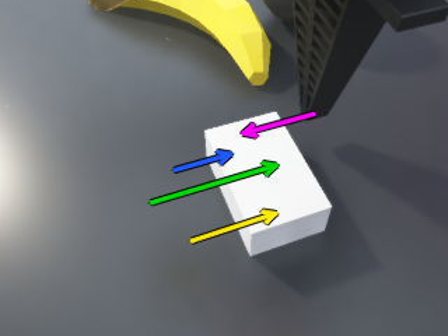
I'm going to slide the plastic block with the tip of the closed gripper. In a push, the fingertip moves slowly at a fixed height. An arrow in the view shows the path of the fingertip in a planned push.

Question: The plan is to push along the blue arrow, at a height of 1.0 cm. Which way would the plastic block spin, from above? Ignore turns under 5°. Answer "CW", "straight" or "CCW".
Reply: CW
